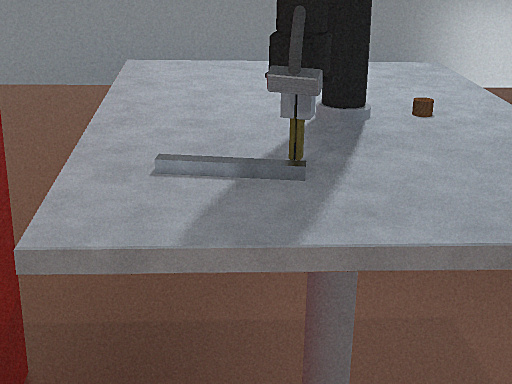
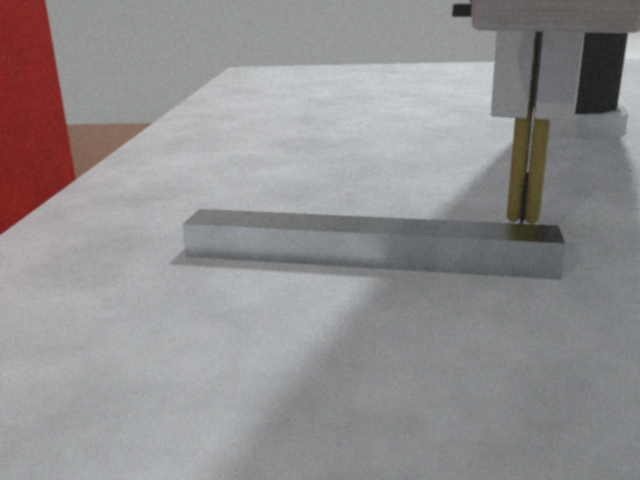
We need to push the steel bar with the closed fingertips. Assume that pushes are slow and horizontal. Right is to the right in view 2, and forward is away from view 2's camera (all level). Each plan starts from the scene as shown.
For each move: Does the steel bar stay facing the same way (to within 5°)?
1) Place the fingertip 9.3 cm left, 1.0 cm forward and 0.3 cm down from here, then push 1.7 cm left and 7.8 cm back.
No.
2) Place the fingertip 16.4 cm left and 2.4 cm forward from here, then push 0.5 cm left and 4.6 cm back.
No.
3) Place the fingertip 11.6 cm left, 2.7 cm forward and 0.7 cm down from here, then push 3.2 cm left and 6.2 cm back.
No.
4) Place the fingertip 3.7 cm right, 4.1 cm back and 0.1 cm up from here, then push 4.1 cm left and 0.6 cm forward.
Yes.
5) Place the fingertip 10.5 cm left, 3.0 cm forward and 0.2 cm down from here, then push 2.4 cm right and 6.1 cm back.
Yes.
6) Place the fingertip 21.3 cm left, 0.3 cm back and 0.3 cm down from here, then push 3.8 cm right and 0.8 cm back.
Yes.
